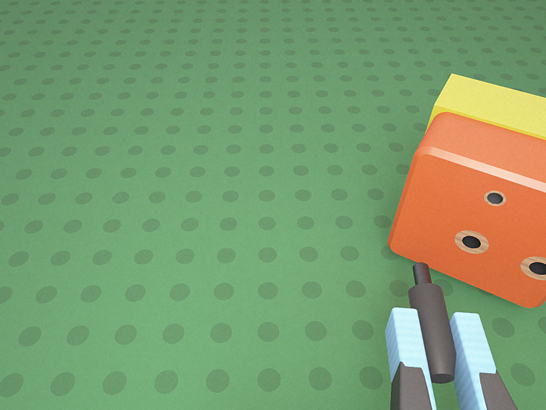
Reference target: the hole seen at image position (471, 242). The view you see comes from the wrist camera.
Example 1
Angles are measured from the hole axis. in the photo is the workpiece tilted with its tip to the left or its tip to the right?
left
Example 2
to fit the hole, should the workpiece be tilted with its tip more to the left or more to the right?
right
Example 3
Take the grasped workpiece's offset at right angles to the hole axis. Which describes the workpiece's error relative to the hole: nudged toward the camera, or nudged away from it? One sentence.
It's nudged away from the camera.
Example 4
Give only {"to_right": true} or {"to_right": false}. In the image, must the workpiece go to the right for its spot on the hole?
{"to_right": true}
